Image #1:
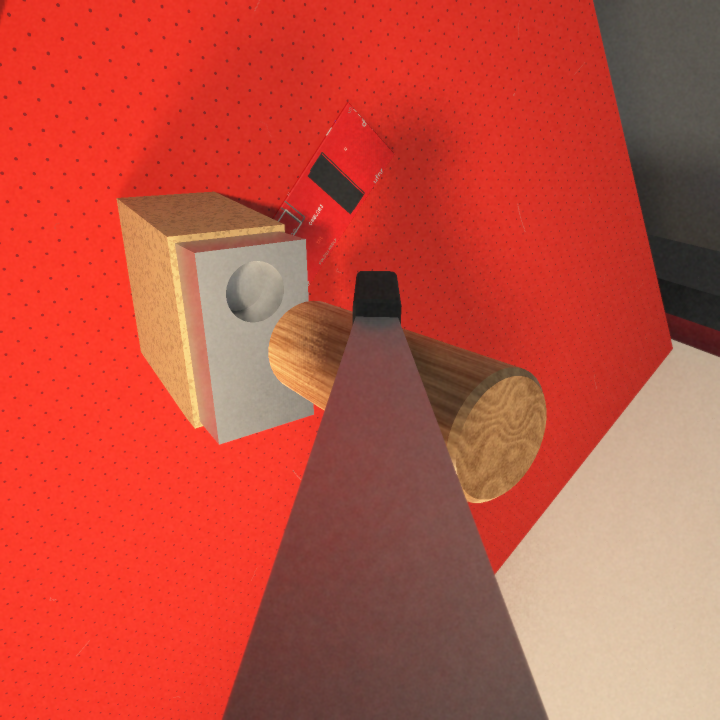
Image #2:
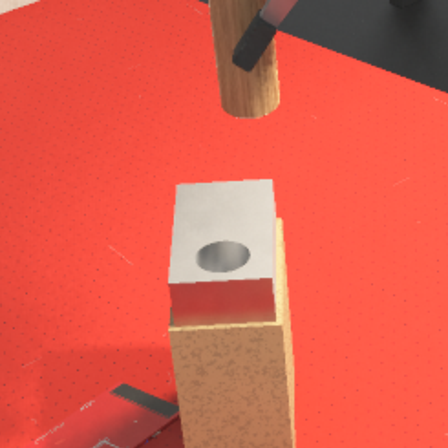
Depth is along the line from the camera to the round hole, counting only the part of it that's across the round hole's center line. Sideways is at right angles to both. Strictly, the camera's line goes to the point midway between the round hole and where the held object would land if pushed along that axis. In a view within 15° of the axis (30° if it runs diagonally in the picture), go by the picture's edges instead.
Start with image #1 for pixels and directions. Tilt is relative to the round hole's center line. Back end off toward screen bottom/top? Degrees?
Toward screen top, 3°

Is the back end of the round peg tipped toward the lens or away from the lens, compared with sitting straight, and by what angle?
Toward the lens, 2°

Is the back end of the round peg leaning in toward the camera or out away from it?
toward

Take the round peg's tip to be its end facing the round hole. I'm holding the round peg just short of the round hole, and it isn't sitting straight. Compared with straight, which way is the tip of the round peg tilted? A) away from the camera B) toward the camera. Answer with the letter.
A

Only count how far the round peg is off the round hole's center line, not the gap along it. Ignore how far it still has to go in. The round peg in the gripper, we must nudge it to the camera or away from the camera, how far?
Away from the camera, 19.2 mm.

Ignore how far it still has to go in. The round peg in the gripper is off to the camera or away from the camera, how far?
To the camera, 19.2 mm.

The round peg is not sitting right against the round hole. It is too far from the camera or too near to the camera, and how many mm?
Too near to the camera, by 19.2 mm.
